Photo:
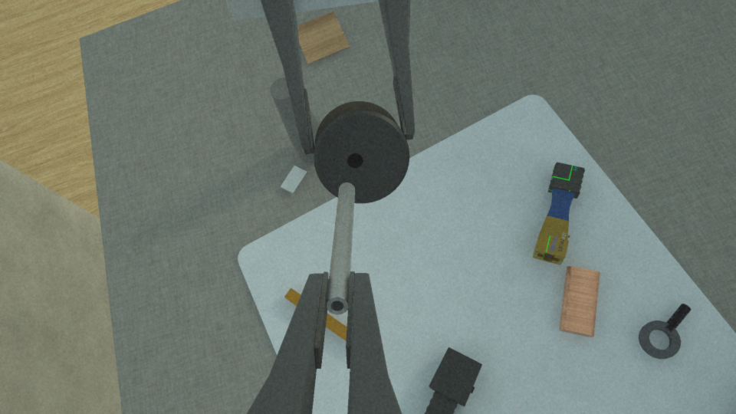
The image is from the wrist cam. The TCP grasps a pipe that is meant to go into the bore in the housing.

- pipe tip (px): (346, 189)
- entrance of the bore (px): (355, 160)
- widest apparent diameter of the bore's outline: 16 px
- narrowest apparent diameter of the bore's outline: 15 px
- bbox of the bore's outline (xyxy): [347, 153, 362, 168]
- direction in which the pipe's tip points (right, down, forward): [0.01, -0.46, 0.89]
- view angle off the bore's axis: 16°
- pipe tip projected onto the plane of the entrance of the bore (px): (344, 167)
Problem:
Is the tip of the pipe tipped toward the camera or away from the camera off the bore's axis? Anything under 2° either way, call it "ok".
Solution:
toward
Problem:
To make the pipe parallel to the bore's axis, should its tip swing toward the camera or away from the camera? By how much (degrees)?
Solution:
away, 6°
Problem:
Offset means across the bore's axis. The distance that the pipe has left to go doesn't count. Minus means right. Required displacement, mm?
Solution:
-5 mm
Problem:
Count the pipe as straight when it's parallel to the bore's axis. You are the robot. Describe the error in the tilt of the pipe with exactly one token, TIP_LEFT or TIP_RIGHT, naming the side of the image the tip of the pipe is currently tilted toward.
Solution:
TIP_RIGHT
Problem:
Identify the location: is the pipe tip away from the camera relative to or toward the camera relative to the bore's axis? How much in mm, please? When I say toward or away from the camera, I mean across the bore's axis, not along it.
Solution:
away, 2 mm
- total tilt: 8°
